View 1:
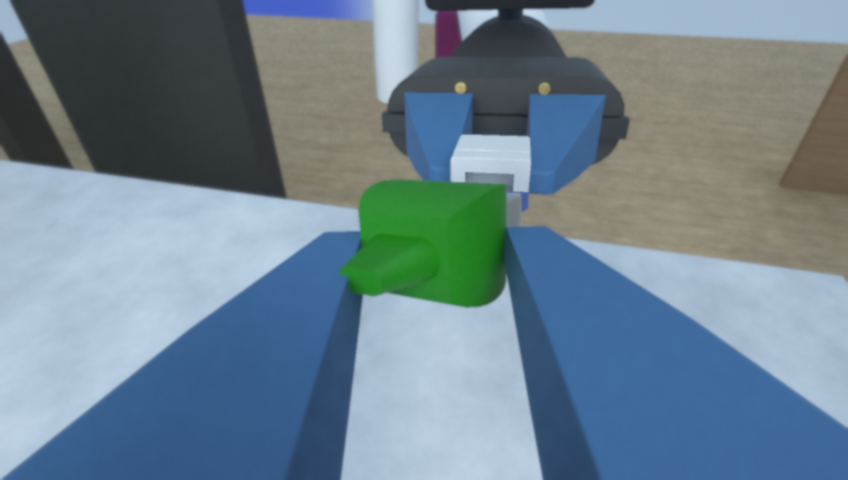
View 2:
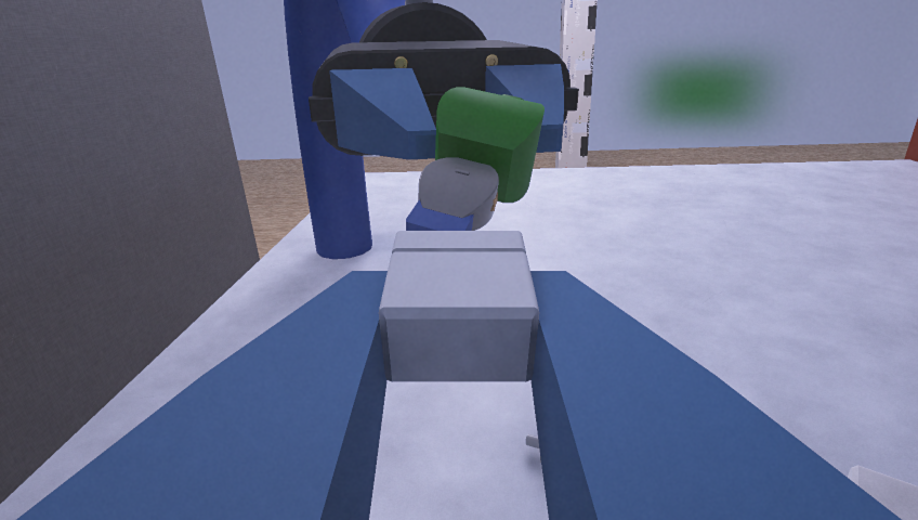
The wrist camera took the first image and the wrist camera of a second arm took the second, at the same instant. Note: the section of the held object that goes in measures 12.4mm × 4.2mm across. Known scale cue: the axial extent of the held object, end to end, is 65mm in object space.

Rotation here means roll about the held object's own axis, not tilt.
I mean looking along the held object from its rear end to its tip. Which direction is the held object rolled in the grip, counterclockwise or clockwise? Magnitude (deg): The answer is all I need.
Counterclockwise, 1°
